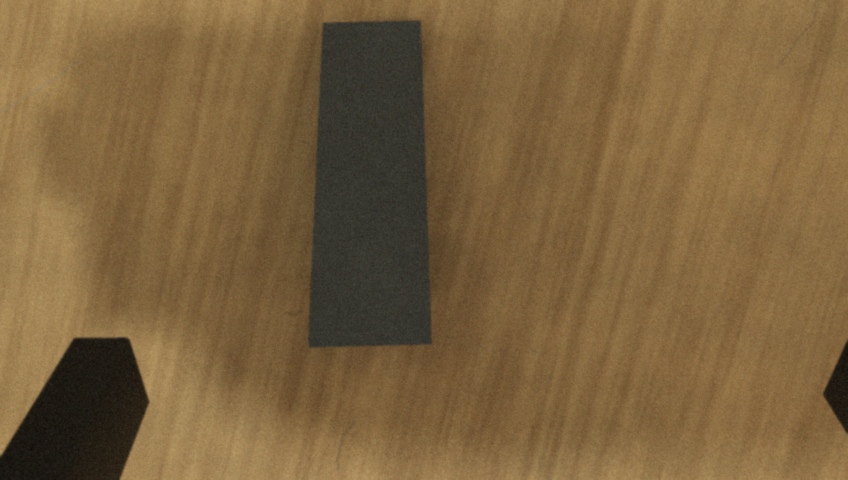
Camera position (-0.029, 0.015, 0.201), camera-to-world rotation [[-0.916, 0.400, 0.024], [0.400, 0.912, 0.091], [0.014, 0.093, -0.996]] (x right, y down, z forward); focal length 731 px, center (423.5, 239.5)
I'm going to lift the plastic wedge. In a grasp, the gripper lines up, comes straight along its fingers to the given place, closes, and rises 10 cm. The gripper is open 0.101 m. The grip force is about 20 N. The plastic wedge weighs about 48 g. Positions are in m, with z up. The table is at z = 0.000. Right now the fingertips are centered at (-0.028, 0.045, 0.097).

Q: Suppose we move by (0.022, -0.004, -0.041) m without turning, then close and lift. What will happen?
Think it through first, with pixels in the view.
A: Open fingertips: (105, 342) and (608, 336)
Their height above the table: 0.056 m
Way in: clear.
Between the pads: nothing. They close 0.004 m short of it.
Answer: The fingers miss it, and close on air.
